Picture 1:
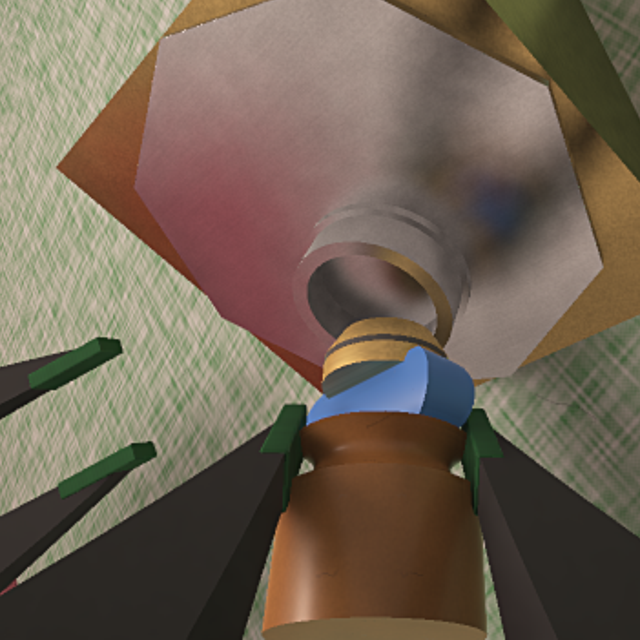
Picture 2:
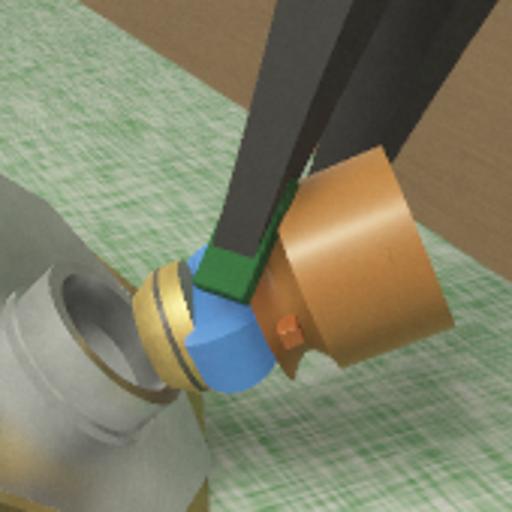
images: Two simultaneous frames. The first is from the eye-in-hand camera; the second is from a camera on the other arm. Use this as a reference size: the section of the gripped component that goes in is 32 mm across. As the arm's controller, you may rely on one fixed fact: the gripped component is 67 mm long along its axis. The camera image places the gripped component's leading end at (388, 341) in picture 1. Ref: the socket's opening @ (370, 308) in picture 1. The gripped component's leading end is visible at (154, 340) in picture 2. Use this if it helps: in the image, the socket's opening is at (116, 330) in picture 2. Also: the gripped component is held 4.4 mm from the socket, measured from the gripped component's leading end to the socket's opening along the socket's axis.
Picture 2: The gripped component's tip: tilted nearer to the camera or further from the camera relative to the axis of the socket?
Nearer
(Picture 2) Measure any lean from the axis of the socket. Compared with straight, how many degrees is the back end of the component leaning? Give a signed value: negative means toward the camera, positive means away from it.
+8°
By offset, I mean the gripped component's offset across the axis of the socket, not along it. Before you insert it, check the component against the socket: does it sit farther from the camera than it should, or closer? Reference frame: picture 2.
Farther
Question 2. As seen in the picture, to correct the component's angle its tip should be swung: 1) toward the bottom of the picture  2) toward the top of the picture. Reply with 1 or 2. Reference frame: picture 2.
1
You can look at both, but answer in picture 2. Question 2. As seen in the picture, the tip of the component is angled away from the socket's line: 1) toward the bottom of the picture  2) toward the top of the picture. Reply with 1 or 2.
2
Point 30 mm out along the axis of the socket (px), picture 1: (330, 397)
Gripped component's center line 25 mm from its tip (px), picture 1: (384, 434)
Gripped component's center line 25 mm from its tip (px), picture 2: (248, 303)
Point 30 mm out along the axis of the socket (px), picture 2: (204, 252)
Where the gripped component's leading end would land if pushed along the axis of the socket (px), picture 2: (141, 351)
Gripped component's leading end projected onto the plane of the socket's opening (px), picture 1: (392, 329)
